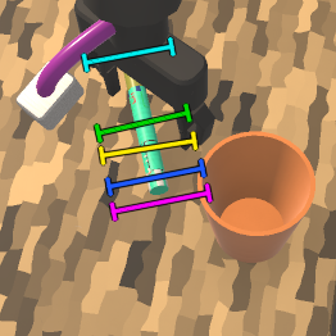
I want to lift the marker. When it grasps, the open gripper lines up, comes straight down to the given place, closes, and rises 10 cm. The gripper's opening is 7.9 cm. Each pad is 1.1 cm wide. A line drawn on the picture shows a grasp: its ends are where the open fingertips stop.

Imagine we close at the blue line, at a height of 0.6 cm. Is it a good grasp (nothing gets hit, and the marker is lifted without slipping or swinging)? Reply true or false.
true
